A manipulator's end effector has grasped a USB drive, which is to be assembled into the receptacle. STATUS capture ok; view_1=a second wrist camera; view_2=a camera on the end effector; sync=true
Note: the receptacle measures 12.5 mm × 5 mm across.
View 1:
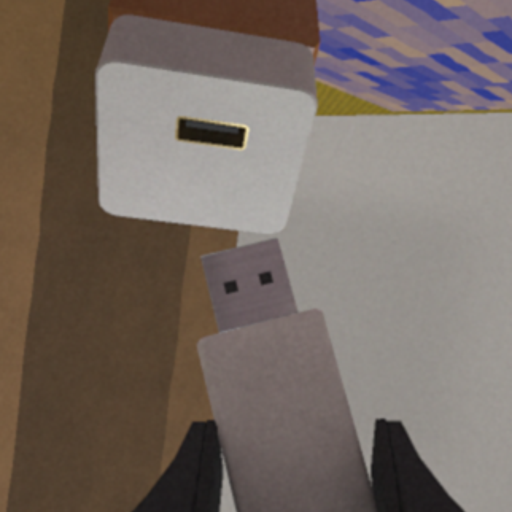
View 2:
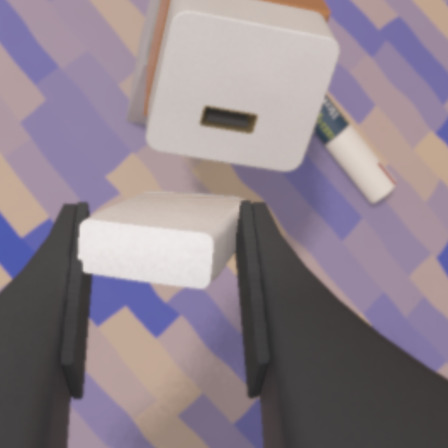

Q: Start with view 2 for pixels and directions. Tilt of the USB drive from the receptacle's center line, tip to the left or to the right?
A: right

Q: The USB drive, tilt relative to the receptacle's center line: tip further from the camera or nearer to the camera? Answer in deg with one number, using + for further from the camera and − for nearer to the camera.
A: 32

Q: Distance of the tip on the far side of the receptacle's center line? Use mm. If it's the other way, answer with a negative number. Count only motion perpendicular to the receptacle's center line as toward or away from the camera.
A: 0.1

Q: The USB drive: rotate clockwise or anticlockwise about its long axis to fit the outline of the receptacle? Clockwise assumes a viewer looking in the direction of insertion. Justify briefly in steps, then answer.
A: Across its tip, its midline runs from [207, 216] to [208, 194]
Matched to the receptacle, that would run from [204, 216] to [211, 194]
So it's rolled about 12° anticlockwise
So: clockwise

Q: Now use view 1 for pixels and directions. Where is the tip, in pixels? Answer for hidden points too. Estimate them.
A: [239, 249]

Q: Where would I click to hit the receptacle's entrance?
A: [211, 133]

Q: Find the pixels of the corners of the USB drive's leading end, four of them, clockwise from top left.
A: [199, 255], [277, 236], [276, 244], [201, 262]

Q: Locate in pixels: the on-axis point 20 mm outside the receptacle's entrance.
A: [203, 207]

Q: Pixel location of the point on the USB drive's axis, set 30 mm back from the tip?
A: [290, 447]

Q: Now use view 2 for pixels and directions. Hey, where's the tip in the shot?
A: [208, 205]

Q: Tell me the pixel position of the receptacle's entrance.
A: [228, 119]

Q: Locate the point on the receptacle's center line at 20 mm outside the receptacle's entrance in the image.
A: [236, 169]

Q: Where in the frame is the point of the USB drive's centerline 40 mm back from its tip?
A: [152, 247]

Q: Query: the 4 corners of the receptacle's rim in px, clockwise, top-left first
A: [205, 106], [257, 115], [251, 132], [200, 124]

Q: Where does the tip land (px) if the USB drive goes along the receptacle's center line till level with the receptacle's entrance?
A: [202, 123]

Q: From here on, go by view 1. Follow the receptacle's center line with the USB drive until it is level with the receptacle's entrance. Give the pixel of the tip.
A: [245, 128]

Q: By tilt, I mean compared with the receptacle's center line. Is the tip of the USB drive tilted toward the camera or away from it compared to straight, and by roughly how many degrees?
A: Toward the camera, 28°
